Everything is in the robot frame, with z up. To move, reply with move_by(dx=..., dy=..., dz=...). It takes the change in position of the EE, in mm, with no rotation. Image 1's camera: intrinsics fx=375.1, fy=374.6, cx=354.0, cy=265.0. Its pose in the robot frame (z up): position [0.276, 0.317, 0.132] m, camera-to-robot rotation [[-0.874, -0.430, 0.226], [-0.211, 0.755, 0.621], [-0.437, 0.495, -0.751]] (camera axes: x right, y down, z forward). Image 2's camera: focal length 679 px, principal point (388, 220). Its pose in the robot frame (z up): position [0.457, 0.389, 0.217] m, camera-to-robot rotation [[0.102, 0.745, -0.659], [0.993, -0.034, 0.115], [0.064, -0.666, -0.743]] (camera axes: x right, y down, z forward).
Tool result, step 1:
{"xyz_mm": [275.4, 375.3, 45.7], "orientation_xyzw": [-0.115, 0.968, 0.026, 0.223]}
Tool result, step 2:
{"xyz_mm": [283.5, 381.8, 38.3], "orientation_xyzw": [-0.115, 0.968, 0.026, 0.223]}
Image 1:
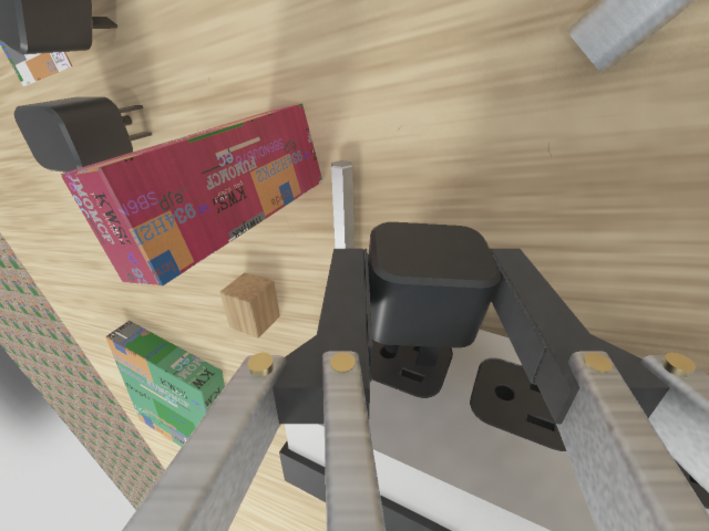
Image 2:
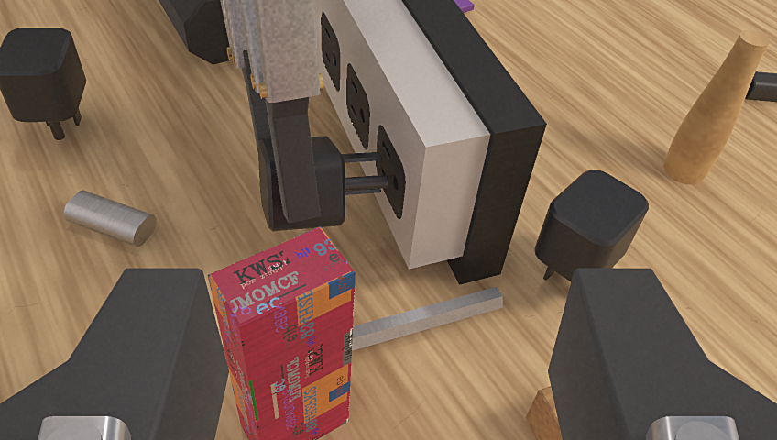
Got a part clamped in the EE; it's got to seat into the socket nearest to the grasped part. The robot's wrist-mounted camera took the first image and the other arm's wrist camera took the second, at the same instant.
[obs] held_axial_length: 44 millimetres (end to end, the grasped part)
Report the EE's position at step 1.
[275.4, 375.3, 45.7]
